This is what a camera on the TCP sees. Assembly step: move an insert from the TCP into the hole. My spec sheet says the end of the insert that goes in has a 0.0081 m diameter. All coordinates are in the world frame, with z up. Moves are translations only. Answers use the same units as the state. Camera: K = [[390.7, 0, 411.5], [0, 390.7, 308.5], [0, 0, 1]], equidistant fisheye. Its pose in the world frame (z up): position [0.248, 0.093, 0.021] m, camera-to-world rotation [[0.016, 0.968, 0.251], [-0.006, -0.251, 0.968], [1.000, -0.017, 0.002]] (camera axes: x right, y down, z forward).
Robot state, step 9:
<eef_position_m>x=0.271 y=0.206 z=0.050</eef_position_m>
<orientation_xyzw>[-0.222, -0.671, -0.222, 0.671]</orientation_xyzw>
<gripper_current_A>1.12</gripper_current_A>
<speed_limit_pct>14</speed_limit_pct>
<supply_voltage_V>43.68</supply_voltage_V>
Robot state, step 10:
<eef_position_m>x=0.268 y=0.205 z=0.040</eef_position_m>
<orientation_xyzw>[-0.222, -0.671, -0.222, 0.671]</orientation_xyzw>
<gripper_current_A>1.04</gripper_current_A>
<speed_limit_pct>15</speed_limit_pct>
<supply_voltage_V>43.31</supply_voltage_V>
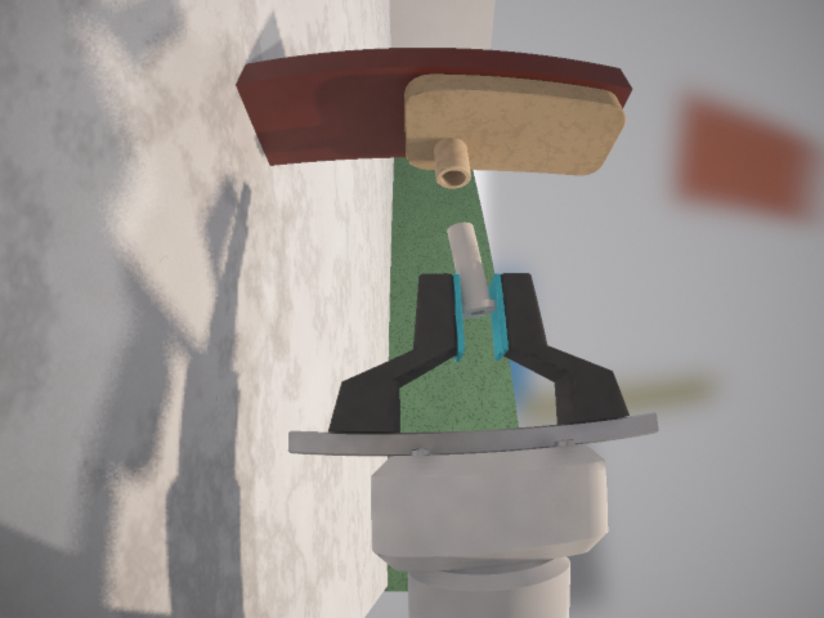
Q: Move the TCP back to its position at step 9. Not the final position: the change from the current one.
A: x=0.003 y=0.001 z=0.010

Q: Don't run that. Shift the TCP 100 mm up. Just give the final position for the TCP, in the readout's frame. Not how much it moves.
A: x=0.268 y=0.205 z=0.140
